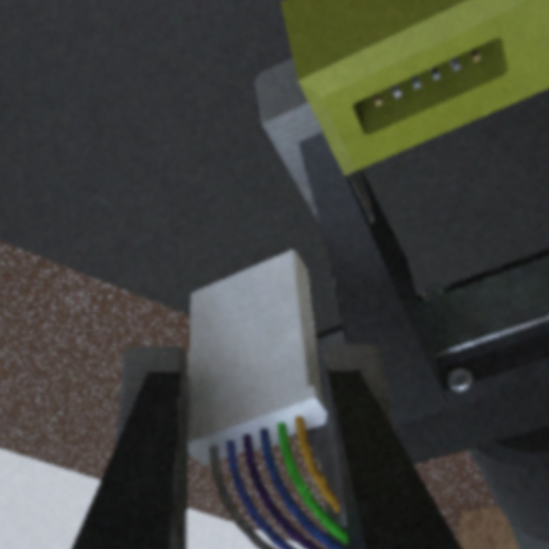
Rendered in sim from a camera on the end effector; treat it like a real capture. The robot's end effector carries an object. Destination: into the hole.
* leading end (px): (248, 281)
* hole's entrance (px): (429, 89)
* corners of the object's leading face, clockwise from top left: (189, 292), (293, 247), (308, 270), (206, 312)
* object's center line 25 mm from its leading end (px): (254, 410)
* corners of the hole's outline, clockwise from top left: (351, 104), (501, 35), (508, 73), (365, 136)
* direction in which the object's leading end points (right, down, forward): [-0.06, -0.79, 0.61]
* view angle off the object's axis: 42°
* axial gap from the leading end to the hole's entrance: 2.0 mm
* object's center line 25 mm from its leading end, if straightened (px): (267, 422)
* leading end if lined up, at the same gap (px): (433, 99)
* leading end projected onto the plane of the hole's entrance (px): (247, 271)
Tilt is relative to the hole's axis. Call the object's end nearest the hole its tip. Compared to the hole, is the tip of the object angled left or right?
Right.
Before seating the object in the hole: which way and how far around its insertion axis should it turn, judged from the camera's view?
clockwise 2°
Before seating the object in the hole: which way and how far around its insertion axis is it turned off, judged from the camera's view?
counterclockwise 2°
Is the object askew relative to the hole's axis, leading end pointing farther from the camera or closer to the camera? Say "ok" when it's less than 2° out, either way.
farther
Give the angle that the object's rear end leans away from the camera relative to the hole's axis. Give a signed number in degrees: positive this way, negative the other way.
-8
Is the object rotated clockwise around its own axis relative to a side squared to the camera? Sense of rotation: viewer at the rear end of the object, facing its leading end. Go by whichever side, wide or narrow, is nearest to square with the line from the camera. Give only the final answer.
no
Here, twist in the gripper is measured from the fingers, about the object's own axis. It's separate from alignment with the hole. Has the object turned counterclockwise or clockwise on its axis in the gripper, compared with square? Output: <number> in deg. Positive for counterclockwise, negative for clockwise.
30
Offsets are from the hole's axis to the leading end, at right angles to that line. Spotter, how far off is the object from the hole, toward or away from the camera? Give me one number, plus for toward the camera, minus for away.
-24.1 mm
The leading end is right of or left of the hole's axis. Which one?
left
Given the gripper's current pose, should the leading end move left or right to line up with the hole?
right
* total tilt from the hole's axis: 9°
